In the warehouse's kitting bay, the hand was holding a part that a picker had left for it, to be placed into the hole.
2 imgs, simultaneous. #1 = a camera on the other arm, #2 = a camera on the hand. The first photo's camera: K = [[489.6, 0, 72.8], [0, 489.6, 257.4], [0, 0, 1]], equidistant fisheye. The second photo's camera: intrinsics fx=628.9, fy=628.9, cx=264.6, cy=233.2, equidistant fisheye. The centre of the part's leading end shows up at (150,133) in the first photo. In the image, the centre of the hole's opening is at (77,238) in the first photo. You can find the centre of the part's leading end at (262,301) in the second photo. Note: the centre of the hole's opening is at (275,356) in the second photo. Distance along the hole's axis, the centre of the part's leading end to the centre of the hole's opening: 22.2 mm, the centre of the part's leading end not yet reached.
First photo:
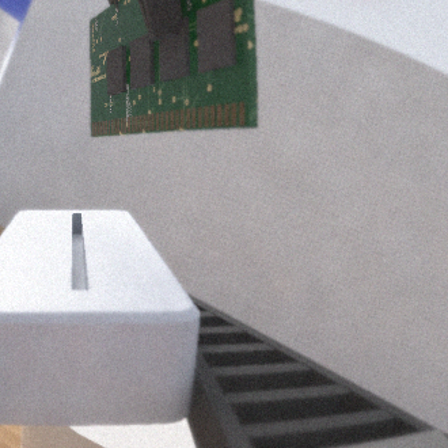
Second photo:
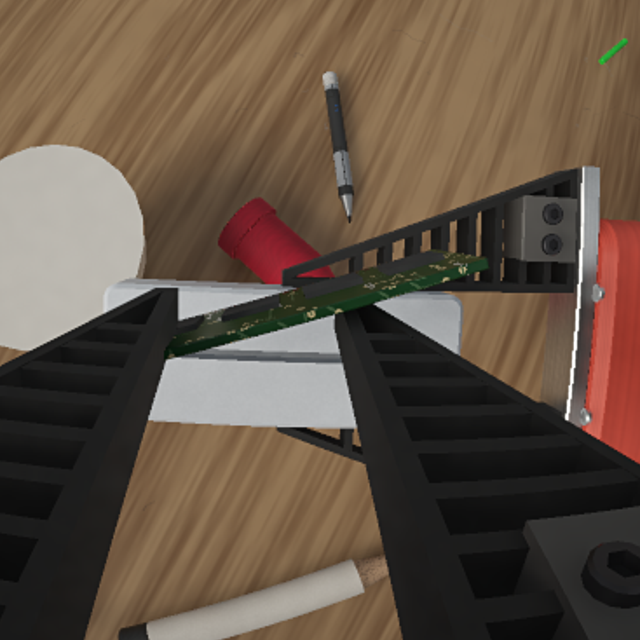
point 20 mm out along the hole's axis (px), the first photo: (78,142)
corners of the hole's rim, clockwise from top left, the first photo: (72,213), (81,213), (89,289), (71,289)
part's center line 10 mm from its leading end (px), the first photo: (149,86)
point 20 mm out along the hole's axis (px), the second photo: (277,376)
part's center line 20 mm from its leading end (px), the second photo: (259,316)
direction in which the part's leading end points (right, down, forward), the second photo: [0.02, -0.01, 1.00]
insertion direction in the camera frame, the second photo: [-0.01, -0.01, 1.00]
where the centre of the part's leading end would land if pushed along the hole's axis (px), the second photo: (262,290)
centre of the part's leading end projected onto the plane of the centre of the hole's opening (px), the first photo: (147,235)
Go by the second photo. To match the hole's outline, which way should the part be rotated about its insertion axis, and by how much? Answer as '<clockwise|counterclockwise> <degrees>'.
clockwise 18
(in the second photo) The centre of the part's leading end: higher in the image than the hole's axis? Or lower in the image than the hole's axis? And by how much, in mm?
15.4 mm higher
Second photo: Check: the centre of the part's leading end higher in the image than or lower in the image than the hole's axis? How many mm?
15.4 mm higher
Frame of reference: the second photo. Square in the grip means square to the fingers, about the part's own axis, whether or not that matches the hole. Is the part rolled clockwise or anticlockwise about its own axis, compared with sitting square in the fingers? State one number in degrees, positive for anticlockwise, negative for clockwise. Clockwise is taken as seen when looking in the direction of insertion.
+18
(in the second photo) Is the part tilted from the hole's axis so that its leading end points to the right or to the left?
right
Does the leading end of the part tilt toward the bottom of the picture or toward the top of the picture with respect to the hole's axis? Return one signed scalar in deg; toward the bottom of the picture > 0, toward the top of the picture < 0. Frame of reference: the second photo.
0
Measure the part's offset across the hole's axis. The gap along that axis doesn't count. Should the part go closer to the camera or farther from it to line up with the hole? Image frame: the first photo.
Closer
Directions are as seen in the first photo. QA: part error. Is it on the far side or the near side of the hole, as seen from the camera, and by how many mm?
Far side, 4.9 mm
